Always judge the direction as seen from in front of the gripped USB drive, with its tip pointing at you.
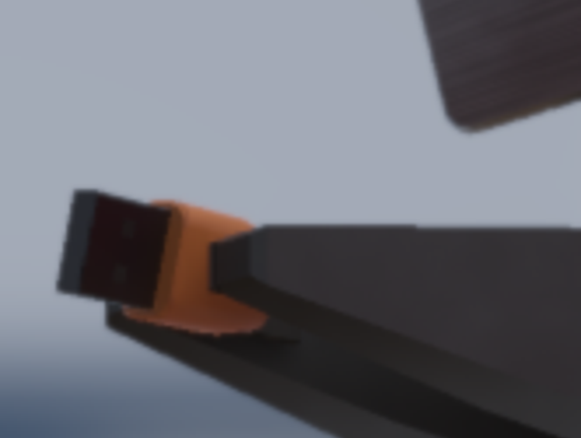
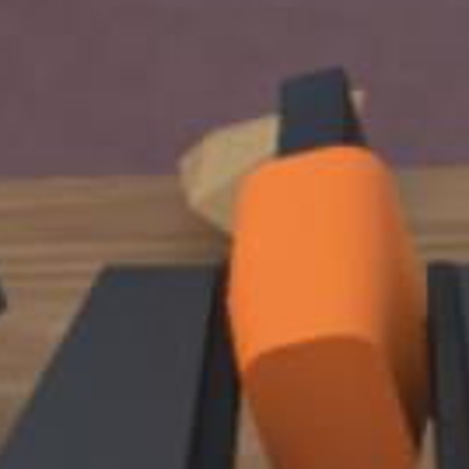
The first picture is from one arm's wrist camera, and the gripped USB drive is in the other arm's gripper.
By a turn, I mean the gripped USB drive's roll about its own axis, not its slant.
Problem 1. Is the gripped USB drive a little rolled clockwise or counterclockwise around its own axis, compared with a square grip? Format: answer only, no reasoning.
clockwise

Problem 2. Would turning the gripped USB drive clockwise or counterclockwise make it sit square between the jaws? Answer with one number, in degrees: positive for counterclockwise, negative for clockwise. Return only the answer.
15.1
